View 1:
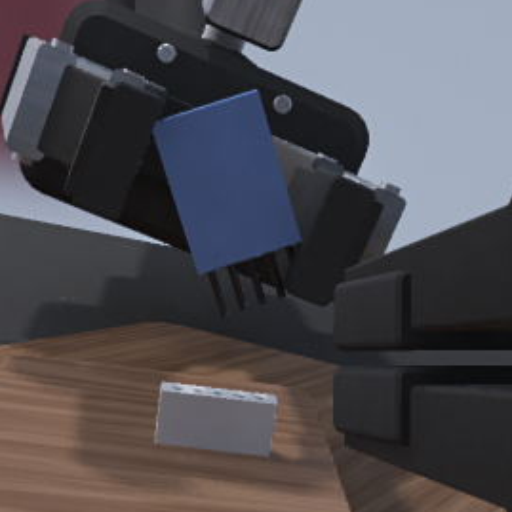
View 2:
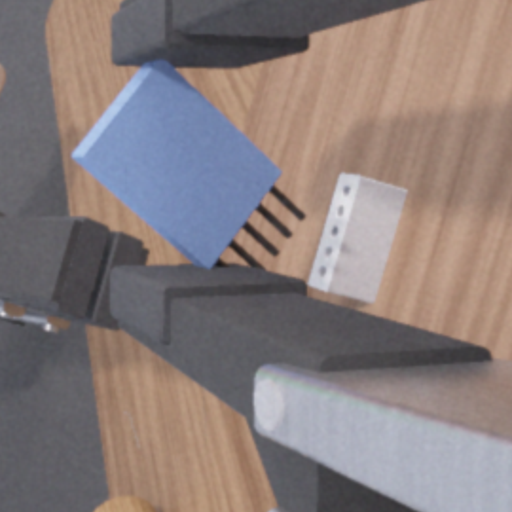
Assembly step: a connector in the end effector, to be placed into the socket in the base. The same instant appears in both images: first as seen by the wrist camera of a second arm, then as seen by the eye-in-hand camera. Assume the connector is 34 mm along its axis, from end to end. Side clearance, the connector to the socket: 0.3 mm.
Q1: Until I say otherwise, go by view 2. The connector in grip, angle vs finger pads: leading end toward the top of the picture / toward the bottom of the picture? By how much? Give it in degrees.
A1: 40 degrees down

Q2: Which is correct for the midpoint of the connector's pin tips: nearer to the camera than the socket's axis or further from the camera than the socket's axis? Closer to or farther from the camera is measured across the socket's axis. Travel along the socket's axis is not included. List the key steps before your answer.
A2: View 2: leading end at (276, 253), socket at (333, 231)
View 1: leading end at (263, 303), socket at (219, 392)
Let g be the gap along the axis, d the offset away from view 2's camera, and s the offset downward in view 2
s ≈ 5.8 mm
In view 2 it looks 7.0 mm out along the axis: 0.83 g + 0.56 d - 0.01 s = 7.0
In view 1 it looks 16.5 mm out along the axis: 0.97 g - 0.25 d + 0.01 s = 16.5
Solving: g = 14.6 mm, d = -9.1 mm
Final answer: Nearer

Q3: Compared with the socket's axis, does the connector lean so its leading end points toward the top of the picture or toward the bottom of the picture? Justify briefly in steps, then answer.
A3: Leading end at (276, 253)
30 mm back along its center line: (137, 126)
If it were straight, that would be at (96, 205)
The difference has a component of 87.2 px toward the top of the picture
At about 6.99 px/mm, that's 87.2 / 6.99 = 12.5 mm
Its rear end leans asin(12.5 / 30) = 25° that way, so its leading end points toward the bottom of the picture
Final answer: Down
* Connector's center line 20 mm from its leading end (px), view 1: (228, 191)
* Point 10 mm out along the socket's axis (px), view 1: (226, 335)
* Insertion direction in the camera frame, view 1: [-0.13, 0.95, 0.27]
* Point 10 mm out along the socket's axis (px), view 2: (282, 217)
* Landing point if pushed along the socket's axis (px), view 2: (356, 275)
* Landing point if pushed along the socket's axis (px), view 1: (251, 384)
